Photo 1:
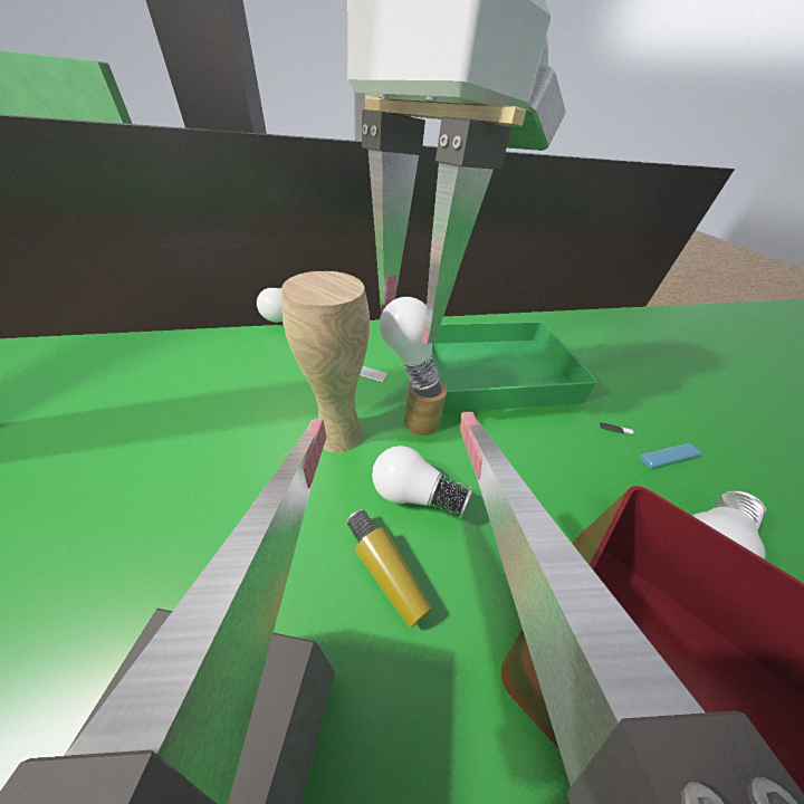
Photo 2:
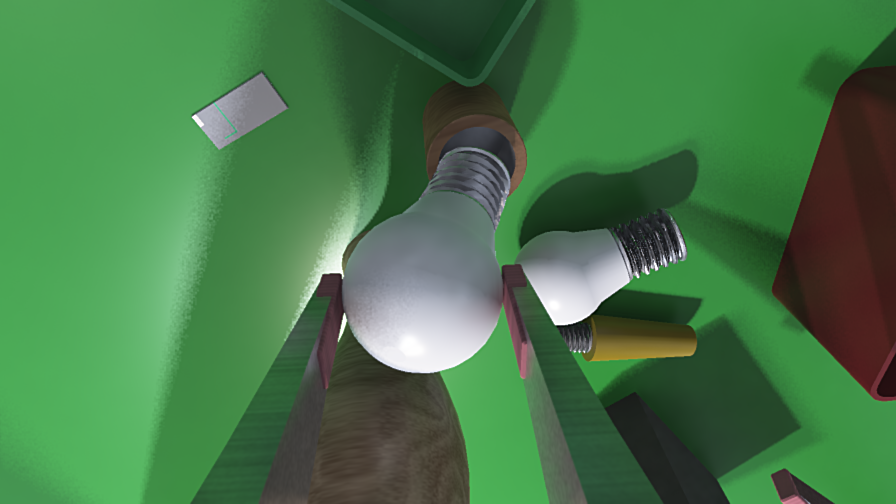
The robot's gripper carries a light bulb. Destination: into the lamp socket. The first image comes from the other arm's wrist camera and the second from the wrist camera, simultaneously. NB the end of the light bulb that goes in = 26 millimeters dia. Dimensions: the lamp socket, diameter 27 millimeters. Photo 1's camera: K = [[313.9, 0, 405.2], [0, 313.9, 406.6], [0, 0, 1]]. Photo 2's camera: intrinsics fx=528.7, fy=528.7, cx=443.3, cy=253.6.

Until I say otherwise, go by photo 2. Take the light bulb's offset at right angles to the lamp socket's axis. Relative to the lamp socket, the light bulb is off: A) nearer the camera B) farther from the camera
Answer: B

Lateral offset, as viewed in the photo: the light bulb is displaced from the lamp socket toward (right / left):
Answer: Left

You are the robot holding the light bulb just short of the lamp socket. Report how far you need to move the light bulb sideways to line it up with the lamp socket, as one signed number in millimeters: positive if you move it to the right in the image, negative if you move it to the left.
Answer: +1.9 mm

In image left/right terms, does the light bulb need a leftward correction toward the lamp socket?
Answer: No

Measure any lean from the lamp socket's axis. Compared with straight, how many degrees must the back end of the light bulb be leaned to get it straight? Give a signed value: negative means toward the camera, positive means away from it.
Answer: -5°

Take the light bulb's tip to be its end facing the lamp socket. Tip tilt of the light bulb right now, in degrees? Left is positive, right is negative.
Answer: -23°

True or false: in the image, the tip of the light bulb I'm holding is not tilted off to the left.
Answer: True

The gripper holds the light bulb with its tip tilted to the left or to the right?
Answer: The tip is tilted to the right.
